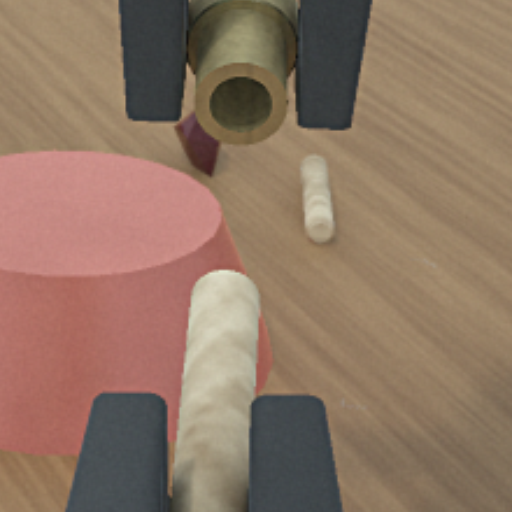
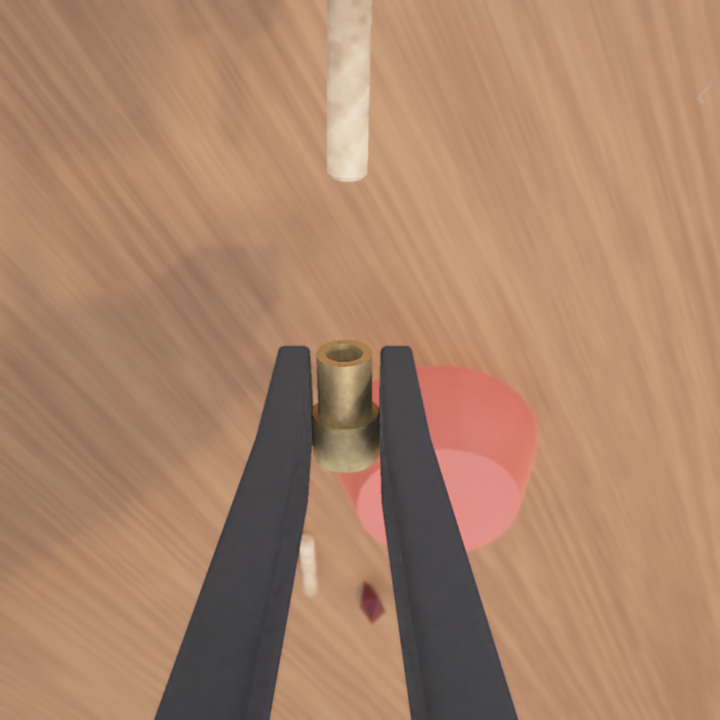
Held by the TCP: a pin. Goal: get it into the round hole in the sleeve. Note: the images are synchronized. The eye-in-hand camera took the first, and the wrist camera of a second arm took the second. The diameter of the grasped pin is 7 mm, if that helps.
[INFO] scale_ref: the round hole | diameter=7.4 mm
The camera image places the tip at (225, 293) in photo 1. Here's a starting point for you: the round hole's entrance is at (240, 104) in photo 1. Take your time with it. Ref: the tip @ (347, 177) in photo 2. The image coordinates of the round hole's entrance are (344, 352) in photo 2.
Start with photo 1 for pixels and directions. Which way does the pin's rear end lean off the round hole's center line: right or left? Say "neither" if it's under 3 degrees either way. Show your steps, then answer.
Tip at (225, 293)
30 mm back along its center line: (210, 492)
If it were straight, that would be at (219, 492)
The difference has a component of 9.4 px left
At about 11.21 px/mm, that's 9.4 / 11.21 = 0.8 mm
Its rear end leans asin(0.8 / 30) = 2° that way, so its tip points right
Answer: neither

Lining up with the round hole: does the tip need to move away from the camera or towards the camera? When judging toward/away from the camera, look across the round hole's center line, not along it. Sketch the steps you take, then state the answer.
Photo 1: tip at (225, 293), round hole at (240, 104)
Photo 2: tip at (347, 177), round hole at (344, 352)
Let g be the gap along the axis, d the offset away from photo 1's camera, and s the offset to the right in photo 1
s ≈ -1.1 mm
In photo 1 it looks 19.1 mm out along the axis: 0.5 g + 0.87 d = 19.1
In photo 2 it looks 30.7 mm out along the axis: 0.88 g + 0.48 d = 30.7
Solving: g = 33.4 mm, d = 2.8 mm
Answer: Towards

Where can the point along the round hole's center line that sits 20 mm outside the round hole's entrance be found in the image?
(238, 198)

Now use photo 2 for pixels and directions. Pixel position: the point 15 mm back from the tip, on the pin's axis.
(348, 86)

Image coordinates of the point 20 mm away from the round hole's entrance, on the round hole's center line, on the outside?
(342, 255)

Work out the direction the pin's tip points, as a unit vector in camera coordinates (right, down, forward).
[-0.02, 0.87, 0.48]

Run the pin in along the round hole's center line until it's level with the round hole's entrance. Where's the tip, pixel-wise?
(349, 345)

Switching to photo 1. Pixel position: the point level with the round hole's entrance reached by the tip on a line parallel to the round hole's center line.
(230, 126)

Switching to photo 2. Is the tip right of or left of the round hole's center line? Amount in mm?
1.1 mm right
